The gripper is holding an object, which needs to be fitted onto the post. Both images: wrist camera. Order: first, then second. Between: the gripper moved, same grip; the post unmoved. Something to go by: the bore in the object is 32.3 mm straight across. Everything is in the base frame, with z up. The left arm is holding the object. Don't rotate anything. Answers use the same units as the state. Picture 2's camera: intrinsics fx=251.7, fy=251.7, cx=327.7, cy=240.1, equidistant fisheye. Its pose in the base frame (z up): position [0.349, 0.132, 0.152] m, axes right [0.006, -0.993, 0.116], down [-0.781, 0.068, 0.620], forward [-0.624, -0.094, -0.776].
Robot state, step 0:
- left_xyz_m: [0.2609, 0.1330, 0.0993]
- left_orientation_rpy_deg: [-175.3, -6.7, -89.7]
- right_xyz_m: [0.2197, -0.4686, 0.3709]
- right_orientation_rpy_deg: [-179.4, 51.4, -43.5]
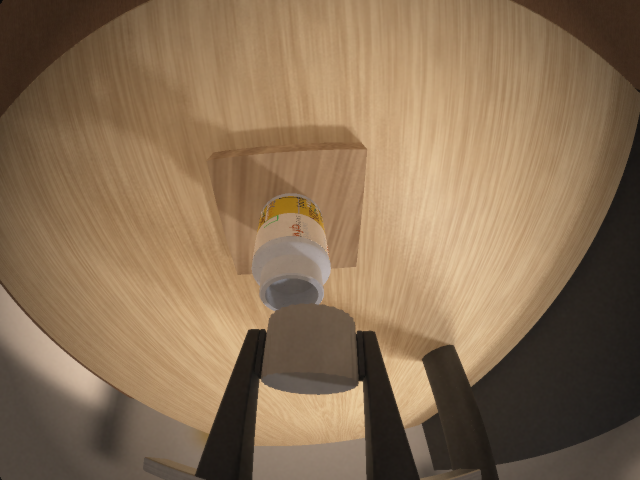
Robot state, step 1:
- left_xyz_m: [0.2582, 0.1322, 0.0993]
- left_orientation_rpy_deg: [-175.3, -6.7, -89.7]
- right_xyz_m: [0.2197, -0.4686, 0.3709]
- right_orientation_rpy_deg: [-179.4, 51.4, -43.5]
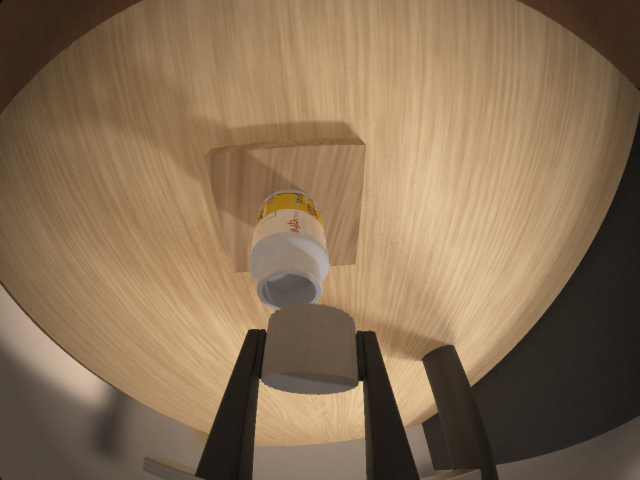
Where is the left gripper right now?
[0.2582, 0.1322, 0.0993]
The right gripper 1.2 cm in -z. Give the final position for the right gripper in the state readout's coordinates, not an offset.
[0.2197, -0.4686, 0.3589]
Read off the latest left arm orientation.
[-175.3, -6.7, -89.7]
